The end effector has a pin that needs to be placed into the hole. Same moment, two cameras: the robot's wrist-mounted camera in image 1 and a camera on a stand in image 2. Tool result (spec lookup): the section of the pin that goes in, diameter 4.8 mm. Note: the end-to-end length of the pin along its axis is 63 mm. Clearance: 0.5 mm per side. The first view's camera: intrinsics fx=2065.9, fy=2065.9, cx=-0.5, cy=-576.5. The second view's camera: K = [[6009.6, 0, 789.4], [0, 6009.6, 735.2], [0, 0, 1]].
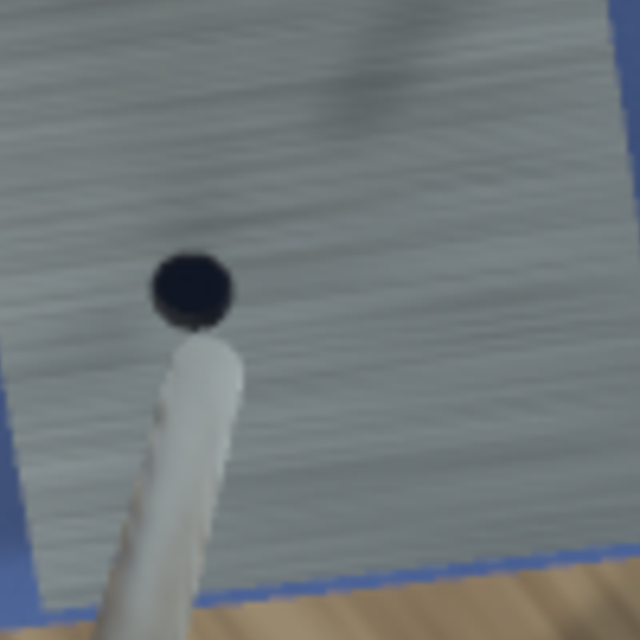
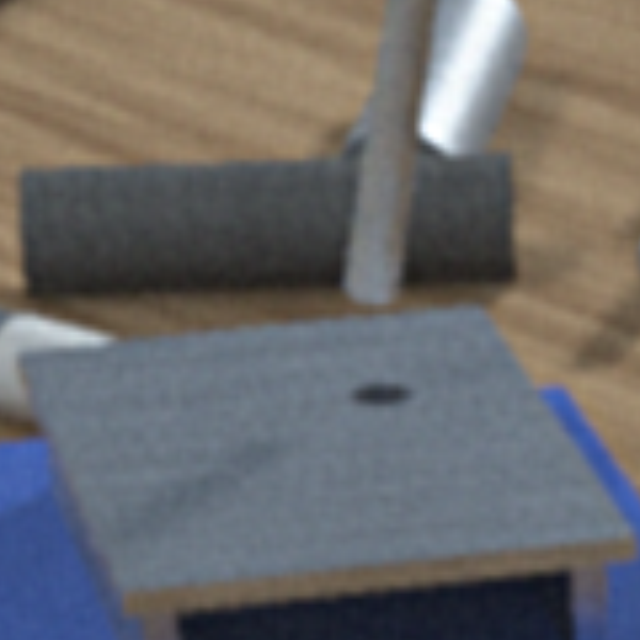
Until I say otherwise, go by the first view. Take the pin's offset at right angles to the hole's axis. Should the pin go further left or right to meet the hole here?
left

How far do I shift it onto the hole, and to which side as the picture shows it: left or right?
0.7 mm to the left

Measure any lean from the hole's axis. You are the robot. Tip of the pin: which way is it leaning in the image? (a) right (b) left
a

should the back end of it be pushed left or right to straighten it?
right
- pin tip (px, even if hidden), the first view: (208, 367)
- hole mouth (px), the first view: (192, 291)
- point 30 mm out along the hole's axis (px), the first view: (210, 568)
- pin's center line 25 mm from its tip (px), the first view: (144, 615)
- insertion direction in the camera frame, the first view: [0.06, -0.09, 0.99]
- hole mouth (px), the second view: (382, 394)
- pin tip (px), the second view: (369, 296)
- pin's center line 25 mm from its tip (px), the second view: (407, 37)
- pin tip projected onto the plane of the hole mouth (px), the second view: (374, 394)
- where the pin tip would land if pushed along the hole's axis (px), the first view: (202, 291)

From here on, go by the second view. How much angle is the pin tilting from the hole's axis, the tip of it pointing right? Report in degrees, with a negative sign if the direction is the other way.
-10.2
